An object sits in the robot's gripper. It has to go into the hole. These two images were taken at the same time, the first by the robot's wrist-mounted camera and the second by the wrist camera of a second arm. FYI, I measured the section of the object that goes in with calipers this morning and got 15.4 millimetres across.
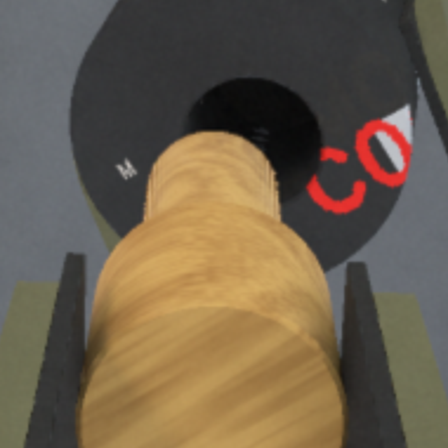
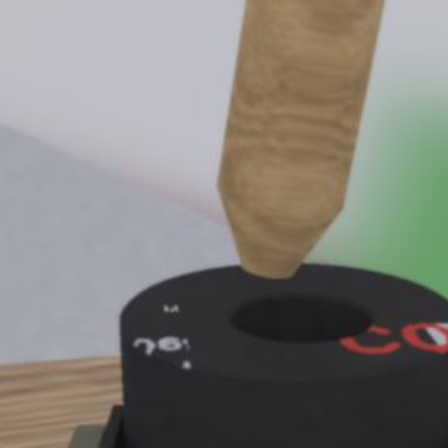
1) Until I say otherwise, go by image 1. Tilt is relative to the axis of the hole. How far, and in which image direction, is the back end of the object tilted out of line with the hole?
6° to the right

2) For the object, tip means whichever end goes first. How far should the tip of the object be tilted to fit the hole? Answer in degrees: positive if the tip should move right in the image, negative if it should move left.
+6°

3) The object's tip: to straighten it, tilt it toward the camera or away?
Toward, by 7°.

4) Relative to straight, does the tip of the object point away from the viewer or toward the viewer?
away

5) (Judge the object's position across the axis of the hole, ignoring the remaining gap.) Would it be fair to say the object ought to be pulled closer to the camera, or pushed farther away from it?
pulled

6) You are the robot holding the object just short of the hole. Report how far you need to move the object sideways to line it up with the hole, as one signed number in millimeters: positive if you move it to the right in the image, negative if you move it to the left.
+3.5 mm
